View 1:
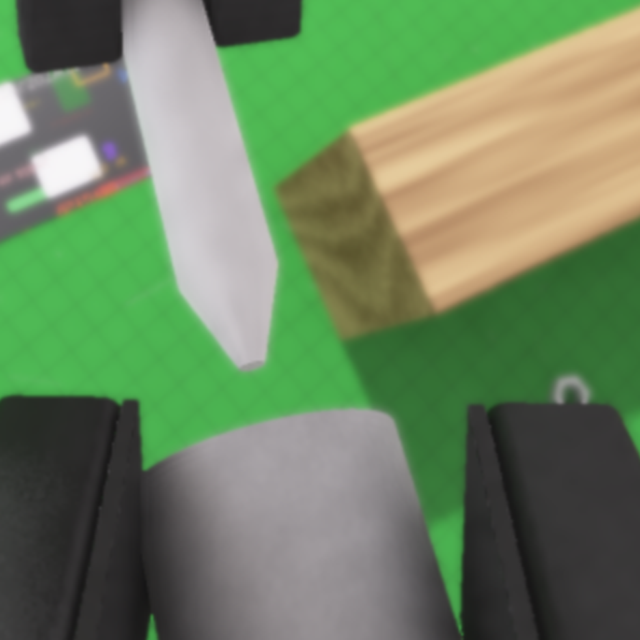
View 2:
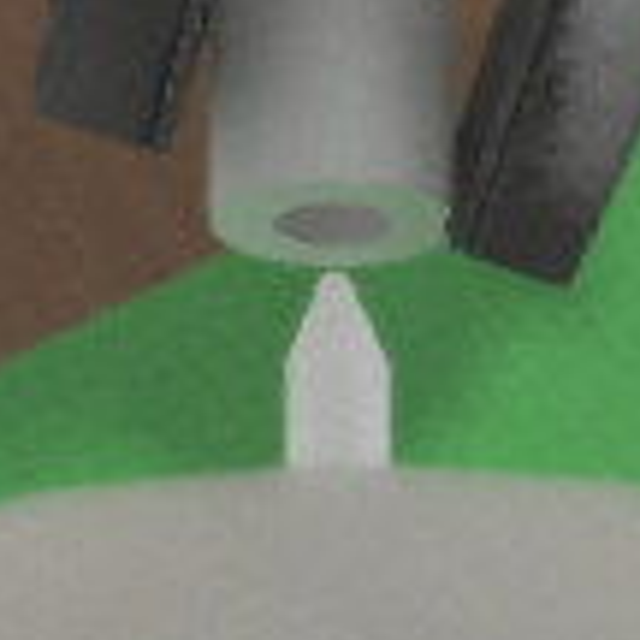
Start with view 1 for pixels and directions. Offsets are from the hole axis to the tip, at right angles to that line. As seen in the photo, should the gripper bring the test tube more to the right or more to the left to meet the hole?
It should bring it more to the left.
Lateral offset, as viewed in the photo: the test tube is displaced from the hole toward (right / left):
Right
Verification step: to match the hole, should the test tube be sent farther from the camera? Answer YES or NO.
YES
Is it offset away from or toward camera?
Toward
